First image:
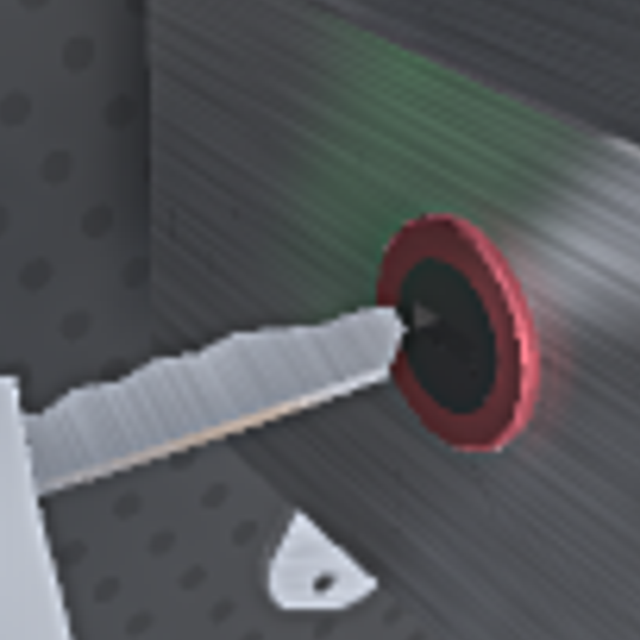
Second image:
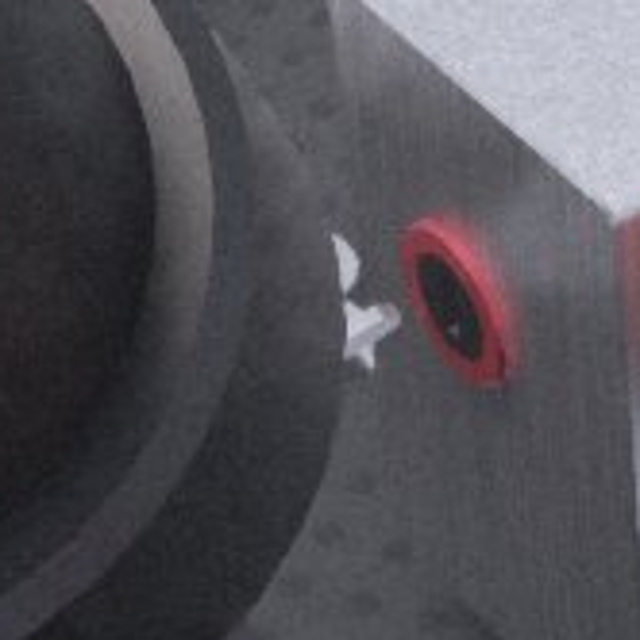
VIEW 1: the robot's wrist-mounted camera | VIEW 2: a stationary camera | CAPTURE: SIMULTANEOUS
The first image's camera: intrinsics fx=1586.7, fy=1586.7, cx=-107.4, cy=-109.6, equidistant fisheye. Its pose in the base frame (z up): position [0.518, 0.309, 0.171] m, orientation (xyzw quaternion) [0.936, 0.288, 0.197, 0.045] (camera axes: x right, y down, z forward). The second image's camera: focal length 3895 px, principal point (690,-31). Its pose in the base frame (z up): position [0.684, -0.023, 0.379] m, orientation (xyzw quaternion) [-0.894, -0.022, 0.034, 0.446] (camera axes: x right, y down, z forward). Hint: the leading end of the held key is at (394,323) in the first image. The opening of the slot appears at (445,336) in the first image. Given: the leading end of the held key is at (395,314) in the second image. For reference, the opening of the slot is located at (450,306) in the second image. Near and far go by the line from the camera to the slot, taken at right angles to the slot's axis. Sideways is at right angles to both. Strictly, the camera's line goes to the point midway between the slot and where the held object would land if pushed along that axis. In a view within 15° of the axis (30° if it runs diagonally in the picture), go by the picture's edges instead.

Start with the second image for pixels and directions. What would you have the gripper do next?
Tilt the held key's rear end 5 deg up in the image, pivoting on its tip. Roll it 25 deg counterclockwise, as seen from its rear end. Move the held key 2.1 mm down in the image and 2.2 mm towards the camera. Then push it straight in.
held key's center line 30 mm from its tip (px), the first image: (56,435)
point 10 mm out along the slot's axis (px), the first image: (349,370)
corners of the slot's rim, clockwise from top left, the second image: (441,273), (453,284), (459,340), (447,328)
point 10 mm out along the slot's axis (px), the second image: (377,344)
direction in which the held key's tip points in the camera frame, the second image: [0.76, -0.45, 0.46]
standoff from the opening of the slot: 5.5 mm
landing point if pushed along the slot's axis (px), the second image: (436,293)
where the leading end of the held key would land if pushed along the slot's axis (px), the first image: (447,305)
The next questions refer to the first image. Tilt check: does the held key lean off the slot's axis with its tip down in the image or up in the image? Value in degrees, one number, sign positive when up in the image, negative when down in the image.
1
